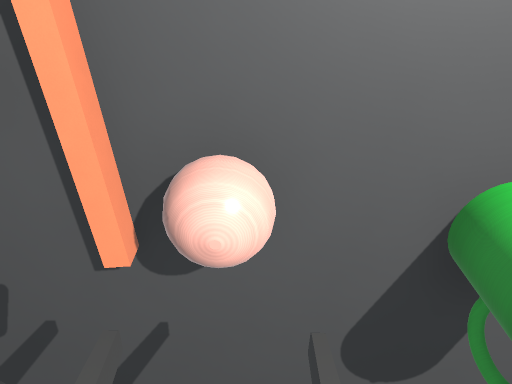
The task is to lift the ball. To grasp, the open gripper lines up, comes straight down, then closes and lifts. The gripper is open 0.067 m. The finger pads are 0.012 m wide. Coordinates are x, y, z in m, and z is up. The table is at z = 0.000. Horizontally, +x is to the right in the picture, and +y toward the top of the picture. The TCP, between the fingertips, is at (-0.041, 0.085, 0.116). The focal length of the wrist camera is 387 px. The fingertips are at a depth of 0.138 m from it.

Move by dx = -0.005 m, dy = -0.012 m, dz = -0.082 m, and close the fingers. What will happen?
It's held firmly, and lifts cleanly.
